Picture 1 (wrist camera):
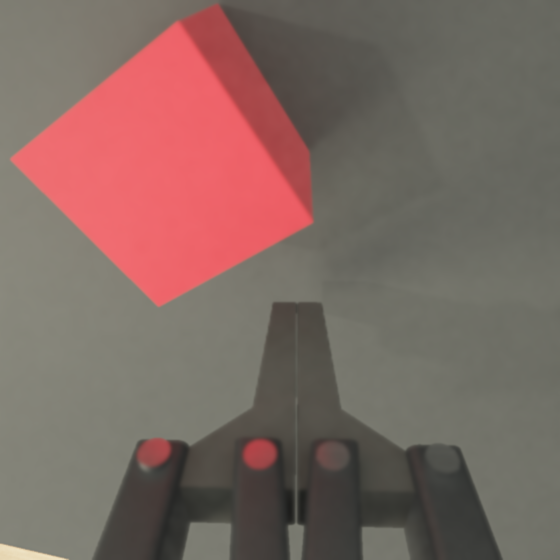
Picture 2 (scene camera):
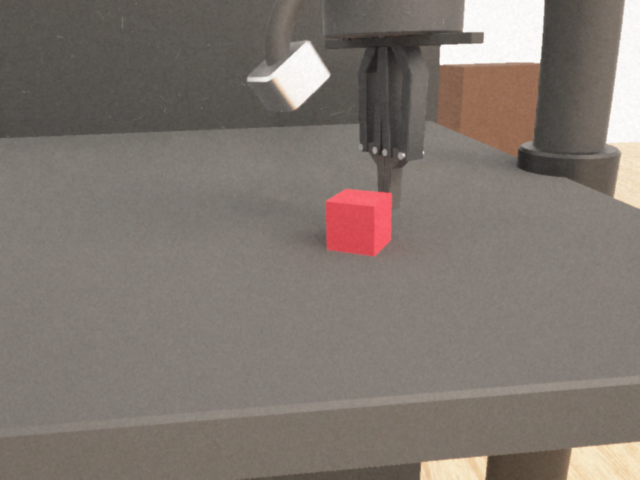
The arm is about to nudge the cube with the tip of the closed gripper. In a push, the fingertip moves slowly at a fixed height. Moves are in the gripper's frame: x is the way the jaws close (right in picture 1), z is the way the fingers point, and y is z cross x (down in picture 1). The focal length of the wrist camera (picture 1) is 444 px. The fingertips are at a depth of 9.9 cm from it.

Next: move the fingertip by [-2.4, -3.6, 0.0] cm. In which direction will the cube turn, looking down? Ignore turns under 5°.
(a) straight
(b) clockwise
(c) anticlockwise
b

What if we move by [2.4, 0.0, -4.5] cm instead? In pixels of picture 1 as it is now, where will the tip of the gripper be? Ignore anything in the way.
[468, 538]
